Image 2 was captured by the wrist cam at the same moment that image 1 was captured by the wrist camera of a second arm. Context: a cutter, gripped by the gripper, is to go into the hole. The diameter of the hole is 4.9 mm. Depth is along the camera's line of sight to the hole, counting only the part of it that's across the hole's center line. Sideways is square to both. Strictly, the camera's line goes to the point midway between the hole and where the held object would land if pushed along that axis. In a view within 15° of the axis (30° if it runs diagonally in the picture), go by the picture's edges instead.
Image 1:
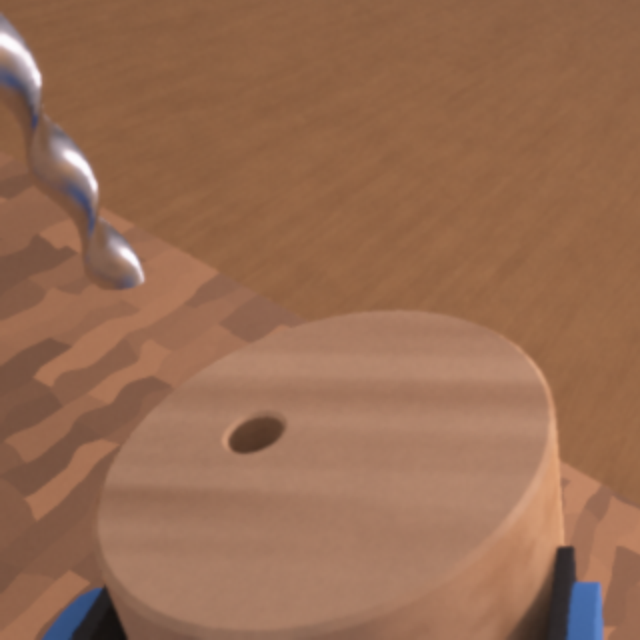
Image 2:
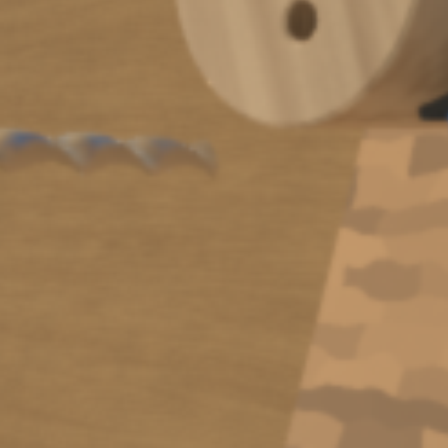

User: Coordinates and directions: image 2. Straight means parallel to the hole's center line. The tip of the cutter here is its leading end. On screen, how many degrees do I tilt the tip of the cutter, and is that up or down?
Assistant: 2°, up
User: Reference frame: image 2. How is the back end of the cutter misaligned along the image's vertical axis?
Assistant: Tilted up
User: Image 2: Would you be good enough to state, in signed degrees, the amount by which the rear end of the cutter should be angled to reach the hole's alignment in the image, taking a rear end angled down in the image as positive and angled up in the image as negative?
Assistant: +2°
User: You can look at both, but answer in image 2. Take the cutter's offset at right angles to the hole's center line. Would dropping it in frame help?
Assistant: No
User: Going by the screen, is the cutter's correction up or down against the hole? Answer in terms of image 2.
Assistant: The correction is up on the screen.
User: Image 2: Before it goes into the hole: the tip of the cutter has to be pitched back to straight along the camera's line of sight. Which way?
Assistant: Toward the lens
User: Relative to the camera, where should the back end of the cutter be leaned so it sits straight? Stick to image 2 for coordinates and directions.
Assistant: Away from the camera
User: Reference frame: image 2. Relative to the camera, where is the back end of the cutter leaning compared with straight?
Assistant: Toward the camera
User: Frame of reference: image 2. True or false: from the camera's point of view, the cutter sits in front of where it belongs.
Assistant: False
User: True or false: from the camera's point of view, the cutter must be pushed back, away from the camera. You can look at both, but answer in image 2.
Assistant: False
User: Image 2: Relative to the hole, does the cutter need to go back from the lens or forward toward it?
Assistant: Forward toward the lens, 2 mm.
